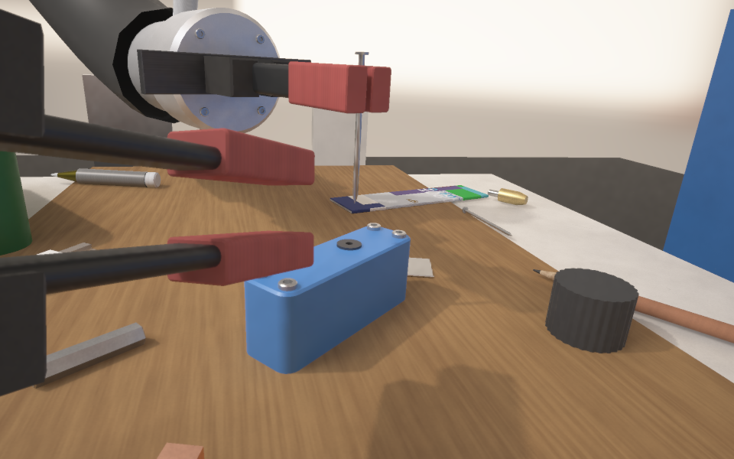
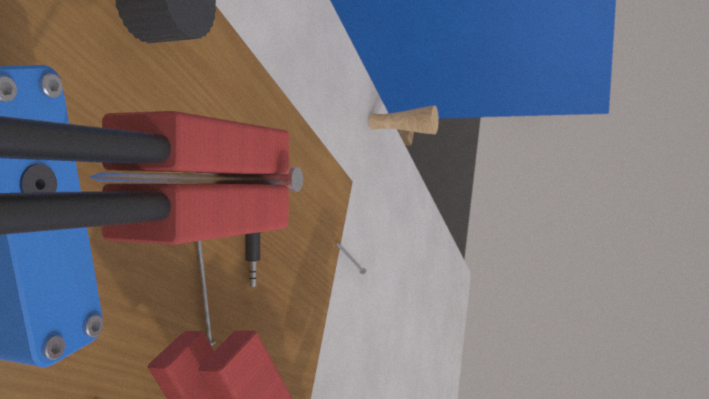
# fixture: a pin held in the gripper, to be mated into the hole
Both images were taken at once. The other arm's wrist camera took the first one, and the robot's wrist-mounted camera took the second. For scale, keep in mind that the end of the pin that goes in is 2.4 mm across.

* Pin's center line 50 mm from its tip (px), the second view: x=262, y=179
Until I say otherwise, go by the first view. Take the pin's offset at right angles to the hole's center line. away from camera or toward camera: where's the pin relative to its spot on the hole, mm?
away from camera, 1 mm
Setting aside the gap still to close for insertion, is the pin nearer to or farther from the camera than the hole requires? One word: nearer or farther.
farther
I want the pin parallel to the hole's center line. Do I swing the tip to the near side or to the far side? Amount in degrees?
0°
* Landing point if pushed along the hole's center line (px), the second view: x=40, y=176
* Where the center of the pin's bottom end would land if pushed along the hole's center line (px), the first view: x=353, y=242
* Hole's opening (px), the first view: x=349, y=243
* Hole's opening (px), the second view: x=40, y=184
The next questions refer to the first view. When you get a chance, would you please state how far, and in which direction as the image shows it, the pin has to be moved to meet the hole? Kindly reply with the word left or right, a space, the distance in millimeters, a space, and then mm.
left 2 mm
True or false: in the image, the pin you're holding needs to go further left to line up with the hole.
True
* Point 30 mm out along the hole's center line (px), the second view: x=129, y=186
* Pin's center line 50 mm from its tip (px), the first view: x=360, y=76
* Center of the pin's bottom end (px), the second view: x=90, y=176
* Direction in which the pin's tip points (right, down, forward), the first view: [-0.05, 0.94, 0.32]
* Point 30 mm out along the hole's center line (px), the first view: x=352, y=173
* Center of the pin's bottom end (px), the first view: x=354, y=203
